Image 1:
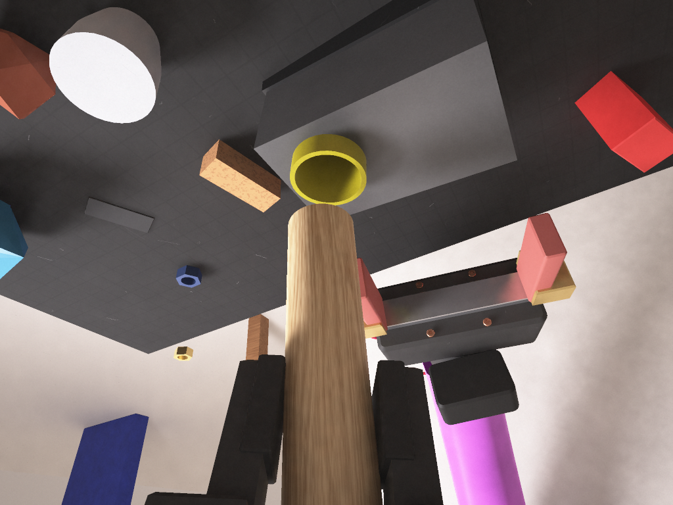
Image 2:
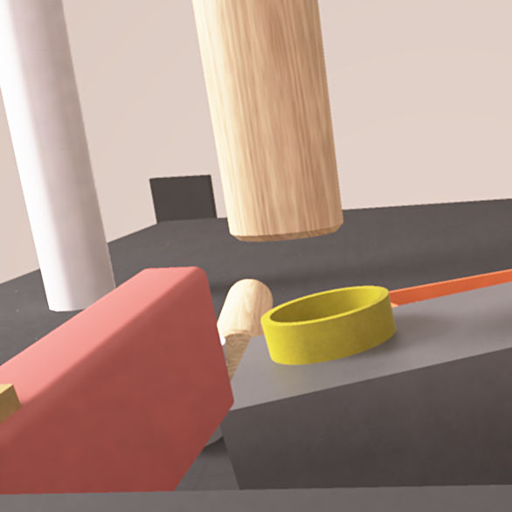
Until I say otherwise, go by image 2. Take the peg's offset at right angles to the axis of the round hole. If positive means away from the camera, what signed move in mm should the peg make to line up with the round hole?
+3 mm
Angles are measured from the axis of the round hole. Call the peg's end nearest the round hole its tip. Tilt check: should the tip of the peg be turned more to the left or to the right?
right
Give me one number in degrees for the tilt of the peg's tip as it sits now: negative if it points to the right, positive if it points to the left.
+6.2°
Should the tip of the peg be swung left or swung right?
It should be swung right.
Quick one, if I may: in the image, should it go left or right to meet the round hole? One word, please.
right
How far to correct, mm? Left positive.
-4 mm
